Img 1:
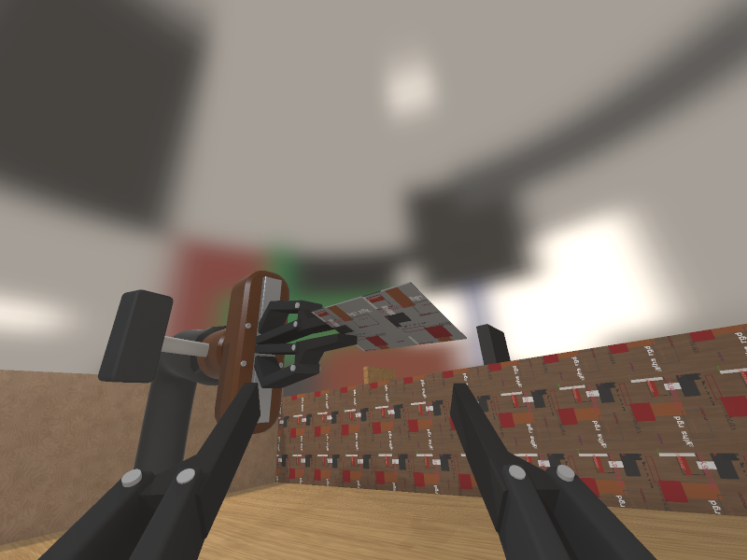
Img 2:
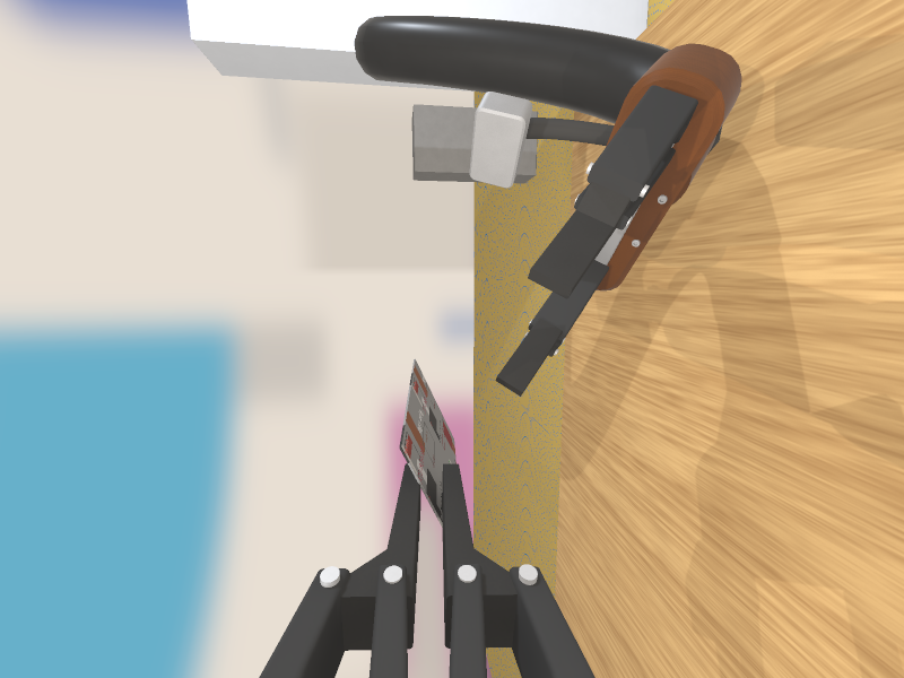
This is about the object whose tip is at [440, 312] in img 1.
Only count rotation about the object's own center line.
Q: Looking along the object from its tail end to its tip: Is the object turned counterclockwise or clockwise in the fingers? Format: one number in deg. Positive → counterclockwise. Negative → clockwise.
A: +25
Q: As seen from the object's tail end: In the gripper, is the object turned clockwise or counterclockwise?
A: Counterclockwise
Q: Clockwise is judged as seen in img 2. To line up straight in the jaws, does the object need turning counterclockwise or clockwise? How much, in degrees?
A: 25° clockwise
